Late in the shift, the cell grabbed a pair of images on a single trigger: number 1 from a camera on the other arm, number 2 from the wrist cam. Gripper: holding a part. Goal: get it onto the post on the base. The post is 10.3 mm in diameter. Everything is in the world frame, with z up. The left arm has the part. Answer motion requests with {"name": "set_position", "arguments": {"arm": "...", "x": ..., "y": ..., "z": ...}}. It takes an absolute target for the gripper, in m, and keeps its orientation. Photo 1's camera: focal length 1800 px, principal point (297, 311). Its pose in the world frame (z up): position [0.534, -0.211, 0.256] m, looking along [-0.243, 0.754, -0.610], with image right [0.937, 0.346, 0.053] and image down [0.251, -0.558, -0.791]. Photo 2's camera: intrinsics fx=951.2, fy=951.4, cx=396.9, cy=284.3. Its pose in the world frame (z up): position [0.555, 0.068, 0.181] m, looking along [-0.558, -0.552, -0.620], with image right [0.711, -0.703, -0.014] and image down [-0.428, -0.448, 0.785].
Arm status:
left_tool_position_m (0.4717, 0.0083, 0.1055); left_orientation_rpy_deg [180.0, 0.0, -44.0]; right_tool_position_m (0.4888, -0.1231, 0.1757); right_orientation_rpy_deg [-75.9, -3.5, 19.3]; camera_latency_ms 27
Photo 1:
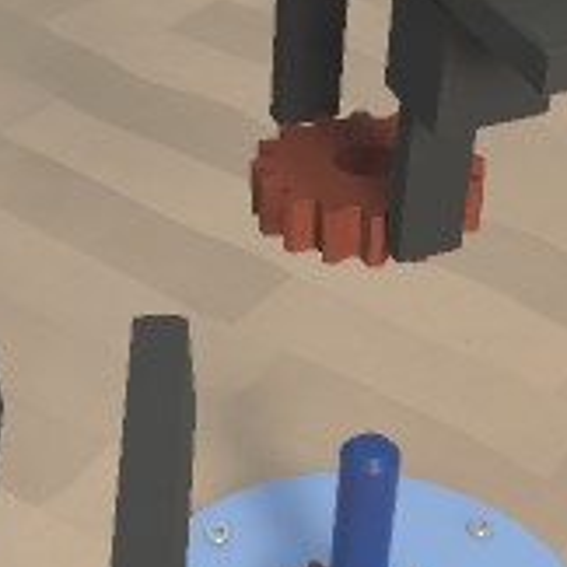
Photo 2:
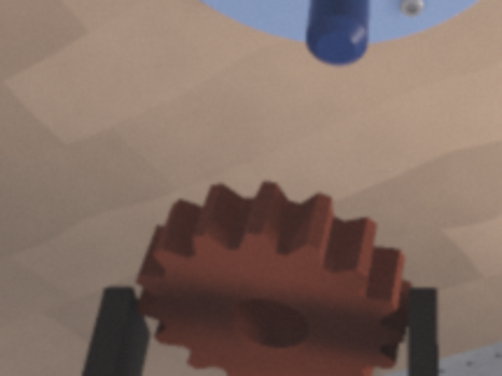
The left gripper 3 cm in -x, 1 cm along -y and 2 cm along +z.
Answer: {"name": "set_position", "arguments": {"arm": "left", "x": 0.4417, "y": -0.0017, "z": 0.1255}}

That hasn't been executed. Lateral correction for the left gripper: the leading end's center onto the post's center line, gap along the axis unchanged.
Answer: {"name": "set_position", "arguments": {"arm": "left", "x": 0.4769, "y": 0.0065, "z": 0.1055}}

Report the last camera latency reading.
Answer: 27 ms
